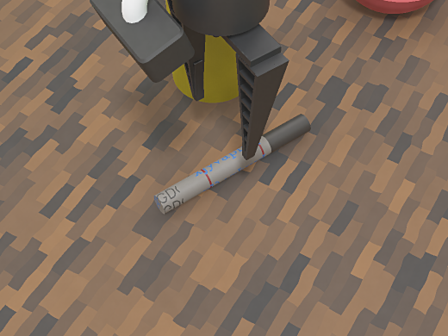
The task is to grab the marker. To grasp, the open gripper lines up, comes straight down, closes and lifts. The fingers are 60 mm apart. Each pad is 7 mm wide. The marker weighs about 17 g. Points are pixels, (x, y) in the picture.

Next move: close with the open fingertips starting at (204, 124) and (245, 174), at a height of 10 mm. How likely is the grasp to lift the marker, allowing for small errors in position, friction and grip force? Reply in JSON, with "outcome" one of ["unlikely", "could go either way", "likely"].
{"outcome": "could go either way"}
